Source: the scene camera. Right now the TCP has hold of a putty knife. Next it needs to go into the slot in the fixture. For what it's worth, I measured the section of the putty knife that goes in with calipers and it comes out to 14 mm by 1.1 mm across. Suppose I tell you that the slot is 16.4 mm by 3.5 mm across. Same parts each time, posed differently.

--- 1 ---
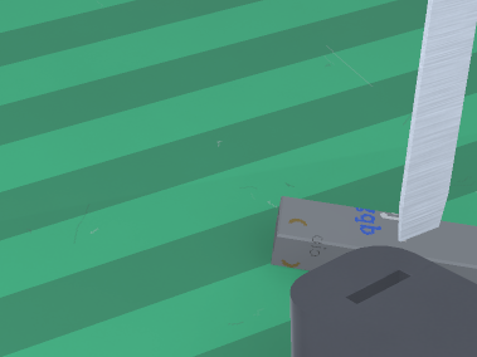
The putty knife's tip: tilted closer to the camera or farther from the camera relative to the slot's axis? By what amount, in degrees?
2.6° closer
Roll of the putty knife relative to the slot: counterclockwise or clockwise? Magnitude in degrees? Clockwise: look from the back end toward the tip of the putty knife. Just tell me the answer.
0.0°
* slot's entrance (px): [378, 285]
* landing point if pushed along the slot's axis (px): [416, 277]
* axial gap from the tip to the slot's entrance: 11 mm

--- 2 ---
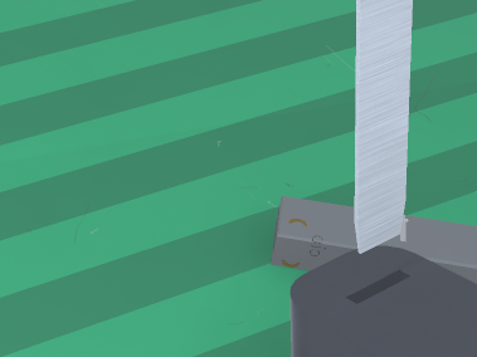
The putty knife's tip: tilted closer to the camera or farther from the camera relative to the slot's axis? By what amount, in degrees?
0.0°
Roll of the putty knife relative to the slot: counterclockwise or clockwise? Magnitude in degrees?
0.0°
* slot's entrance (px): [378, 285]
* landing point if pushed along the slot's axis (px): [378, 285]
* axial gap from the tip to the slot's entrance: 11 mm

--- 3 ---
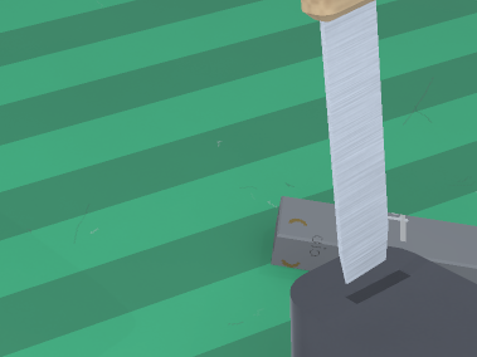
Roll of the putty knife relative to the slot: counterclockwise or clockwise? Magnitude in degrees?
3.3° counterclockwise
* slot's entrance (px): [378, 285]
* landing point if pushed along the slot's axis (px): [365, 303]
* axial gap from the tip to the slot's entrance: 8 mm

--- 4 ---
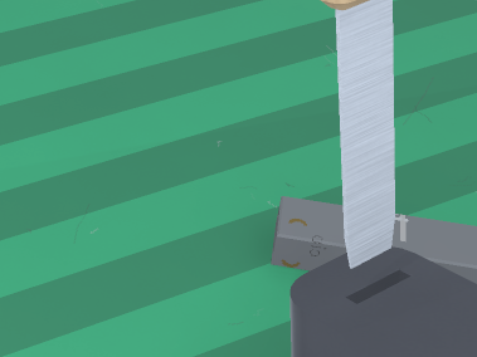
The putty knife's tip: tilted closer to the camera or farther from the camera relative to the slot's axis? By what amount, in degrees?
0.1° closer
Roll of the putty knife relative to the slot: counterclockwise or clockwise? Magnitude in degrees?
0.0°
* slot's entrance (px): [378, 285]
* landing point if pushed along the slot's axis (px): [370, 286]
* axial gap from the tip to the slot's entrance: 8 mm

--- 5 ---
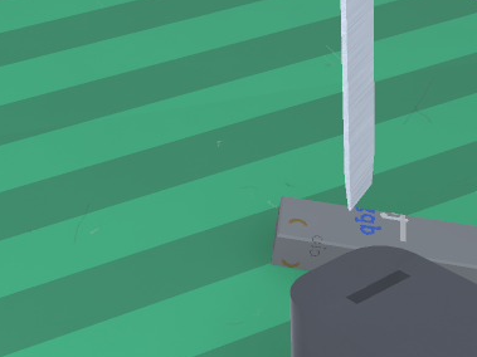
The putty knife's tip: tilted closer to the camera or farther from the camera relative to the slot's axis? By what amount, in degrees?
1.2° farther
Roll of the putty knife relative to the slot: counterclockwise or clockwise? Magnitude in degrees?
23.9° counterclockwise
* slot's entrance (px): [378, 285]
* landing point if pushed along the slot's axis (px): [359, 284]
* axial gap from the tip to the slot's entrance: 22 mm
